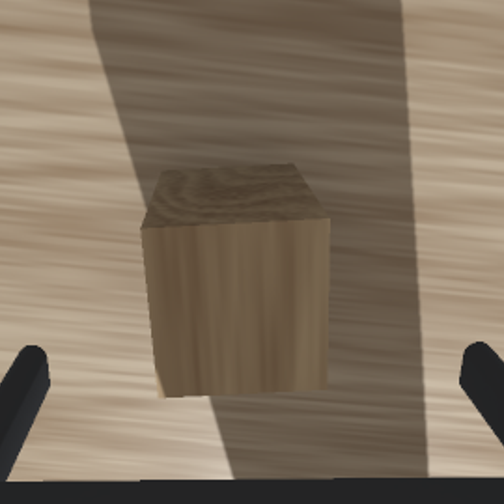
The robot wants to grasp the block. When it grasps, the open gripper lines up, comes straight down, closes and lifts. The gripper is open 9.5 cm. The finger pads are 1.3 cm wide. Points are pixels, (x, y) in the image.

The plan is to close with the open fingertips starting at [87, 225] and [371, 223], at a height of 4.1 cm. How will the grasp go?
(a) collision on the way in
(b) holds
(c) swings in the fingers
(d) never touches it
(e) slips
b
